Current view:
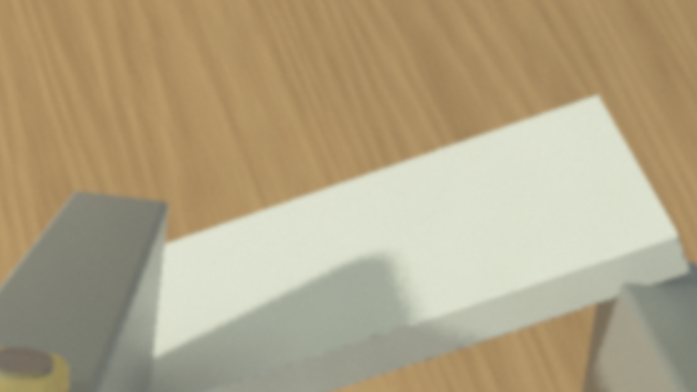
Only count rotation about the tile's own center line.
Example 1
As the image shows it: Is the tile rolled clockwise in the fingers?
No
